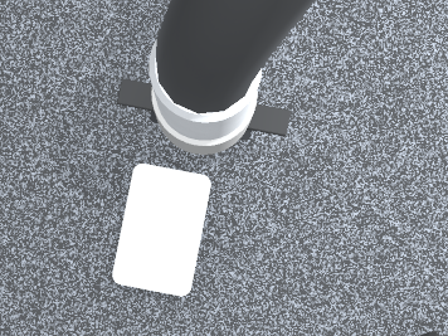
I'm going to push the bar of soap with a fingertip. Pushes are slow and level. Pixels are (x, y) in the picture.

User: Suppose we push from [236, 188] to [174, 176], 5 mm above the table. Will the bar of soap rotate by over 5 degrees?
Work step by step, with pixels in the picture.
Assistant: In the picture, it goes mostly left.
The center of mass is at [162, 229].
The push's line passes above the center of mass.
Pushing left, above the center of mass, turns it counterclockwise.
Answer: Yes.
